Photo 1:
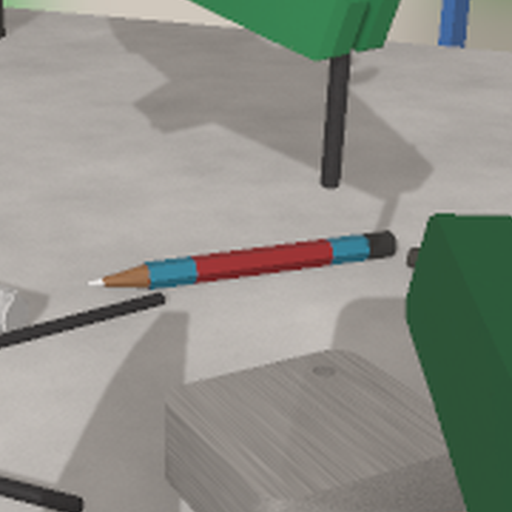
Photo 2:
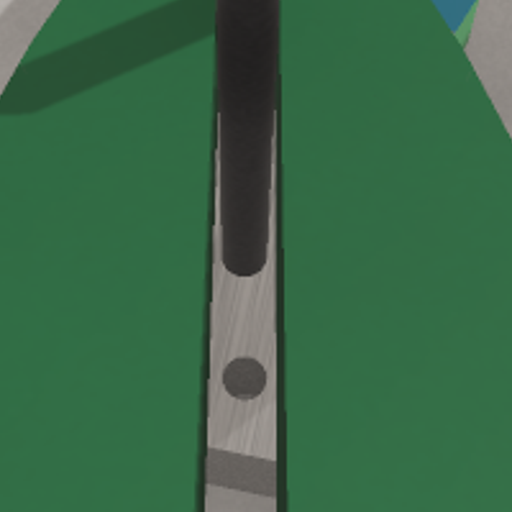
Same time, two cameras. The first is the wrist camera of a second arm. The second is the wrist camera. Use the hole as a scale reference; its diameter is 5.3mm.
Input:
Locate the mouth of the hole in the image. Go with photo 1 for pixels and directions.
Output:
[324, 371]
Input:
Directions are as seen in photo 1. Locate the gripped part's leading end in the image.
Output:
[329, 186]
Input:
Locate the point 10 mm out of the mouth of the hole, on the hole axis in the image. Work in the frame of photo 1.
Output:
[326, 332]
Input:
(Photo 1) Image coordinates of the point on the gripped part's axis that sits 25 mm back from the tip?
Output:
[339, 71]
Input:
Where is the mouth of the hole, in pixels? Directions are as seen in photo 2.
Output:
[244, 378]
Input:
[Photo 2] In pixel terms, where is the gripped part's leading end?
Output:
[244, 257]
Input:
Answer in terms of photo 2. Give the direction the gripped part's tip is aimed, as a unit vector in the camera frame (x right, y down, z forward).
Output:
[-0.02, 0.52, 0.85]
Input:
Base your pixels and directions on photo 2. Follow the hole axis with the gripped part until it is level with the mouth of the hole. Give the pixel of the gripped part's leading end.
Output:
[247, 390]
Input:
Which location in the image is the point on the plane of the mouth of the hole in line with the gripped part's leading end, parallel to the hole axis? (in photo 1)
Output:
[318, 369]
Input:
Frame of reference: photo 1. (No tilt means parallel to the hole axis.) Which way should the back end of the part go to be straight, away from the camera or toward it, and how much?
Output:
Away from the camera, 2 degrees.
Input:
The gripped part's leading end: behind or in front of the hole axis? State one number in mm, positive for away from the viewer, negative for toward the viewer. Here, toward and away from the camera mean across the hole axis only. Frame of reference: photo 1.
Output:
+1
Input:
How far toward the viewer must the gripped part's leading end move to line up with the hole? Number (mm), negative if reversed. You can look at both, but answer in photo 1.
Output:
+1
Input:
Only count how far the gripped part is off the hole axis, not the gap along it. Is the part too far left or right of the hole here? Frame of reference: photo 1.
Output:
left
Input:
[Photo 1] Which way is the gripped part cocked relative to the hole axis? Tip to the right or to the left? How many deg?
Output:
Left, 1 degree
